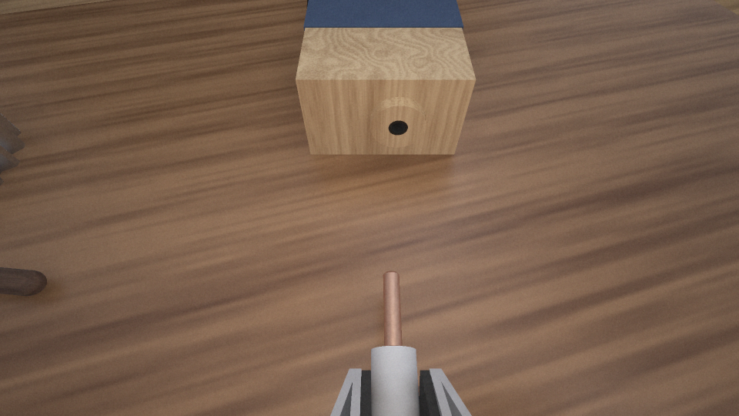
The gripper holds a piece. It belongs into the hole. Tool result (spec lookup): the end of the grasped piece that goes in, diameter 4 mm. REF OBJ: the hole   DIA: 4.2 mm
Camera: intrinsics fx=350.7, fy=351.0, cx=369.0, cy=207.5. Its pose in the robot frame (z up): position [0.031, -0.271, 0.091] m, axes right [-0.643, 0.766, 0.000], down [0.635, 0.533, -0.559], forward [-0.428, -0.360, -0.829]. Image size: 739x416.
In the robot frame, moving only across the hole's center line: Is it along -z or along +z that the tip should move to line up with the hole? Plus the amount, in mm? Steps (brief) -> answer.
Move right ≈ 3.9 mm, along [-0.64, 0.76, 0.09]
Move to the far side ≈ -5.9 mm, along [-0.06, 0.07, -1.00]
z: 3.9 × 0.09 + -5.9 × -1.0 = 6.3 mm
So: +z, 6.3 mm
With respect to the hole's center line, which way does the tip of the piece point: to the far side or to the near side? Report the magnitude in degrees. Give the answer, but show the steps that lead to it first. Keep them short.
Tip at (391, 272)
20 mm back along its center line: (393, 359)
If it were straight, that would be at (394, 359)
The difference has a component of 0.8 px to the far side
At about 0.94 px/mm, that's 0.8 / 0.94 = 0.9 mm
Its tail end leans asin(0.9 / 20) = 3° that way, so its tip points to the near side
So: near side, 3 degrees
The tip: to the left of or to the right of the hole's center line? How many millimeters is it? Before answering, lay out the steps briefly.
Tip at (391, 272), hole at (398, 128)
Gap along the axis ≈ 44.6 mm
Pushed straight in, it lands at (386, 142)
Its miss has a component of 12.6 px left
Scale that way ≈ 3.21 px/mm
Offset = 12.6 / 3.21 = 3.9 mm
So: left, 3.9 mm
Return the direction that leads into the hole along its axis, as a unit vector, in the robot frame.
[-0.77, -0.64, 0.00]
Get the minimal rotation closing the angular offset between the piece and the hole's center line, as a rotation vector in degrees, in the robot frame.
[2, -2, 0]
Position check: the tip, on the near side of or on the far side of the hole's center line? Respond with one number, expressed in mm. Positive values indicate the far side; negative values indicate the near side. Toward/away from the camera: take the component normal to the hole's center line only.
5.9
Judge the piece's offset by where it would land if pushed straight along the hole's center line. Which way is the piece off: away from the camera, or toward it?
away
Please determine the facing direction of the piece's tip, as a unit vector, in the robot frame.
[-0.77, -0.64, 0.04]
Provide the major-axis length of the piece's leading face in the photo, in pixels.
11 px
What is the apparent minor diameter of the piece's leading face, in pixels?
4 px
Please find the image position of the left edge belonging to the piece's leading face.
(385, 273)
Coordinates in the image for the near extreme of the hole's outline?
(398, 122)
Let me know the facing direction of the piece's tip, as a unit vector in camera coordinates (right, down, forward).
[0.00, -0.85, 0.52]
